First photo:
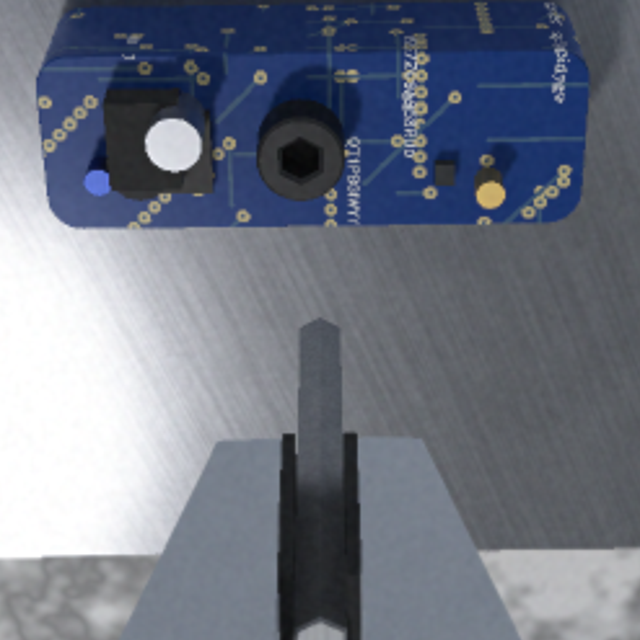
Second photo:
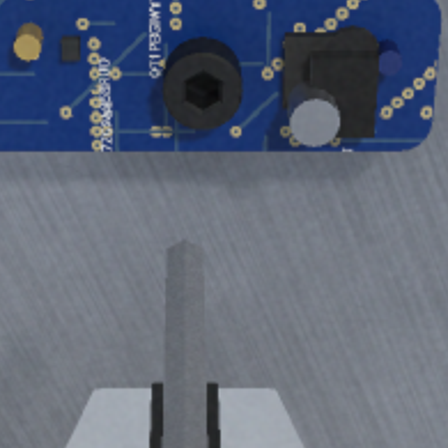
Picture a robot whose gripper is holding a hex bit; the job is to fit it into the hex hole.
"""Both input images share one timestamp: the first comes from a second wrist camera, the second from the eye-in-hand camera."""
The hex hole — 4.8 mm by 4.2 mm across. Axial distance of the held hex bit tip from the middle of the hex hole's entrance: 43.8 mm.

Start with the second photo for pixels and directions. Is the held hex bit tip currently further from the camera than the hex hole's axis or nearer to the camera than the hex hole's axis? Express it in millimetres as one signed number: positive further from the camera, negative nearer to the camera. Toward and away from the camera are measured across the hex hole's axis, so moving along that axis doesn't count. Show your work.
The second photo: tip at [184, 257], hex hole at [202, 93]
The first photo: tip at [320, 336], hex hole at [300, 161]
Let g be the gap along the axis, d the offset away from the second photo's camera, and s the offset to the right in the second photo
s ≈ -2.2 mm
In the second photo it looks 16.2 mm out along the axis: 0.35 g + 0.94 d + 0.01 s = 16.2
In the first photo it looks 15.8 mm out along the axis: 0.38 g - 0.92 d + 0.05 s = 15.8
Solving: g = 44.0 mm, d = 0.9 mm
Answer: 0.9
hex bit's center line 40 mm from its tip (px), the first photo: [320, 593]
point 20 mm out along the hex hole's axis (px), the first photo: [298, 236]
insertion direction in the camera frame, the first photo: [0.00, -0.56, 0.83]
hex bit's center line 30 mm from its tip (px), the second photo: [184, 413]
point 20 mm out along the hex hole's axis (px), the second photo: [204, 156]
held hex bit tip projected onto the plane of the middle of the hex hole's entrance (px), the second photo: [184, 99]
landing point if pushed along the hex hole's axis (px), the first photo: [320, 153]
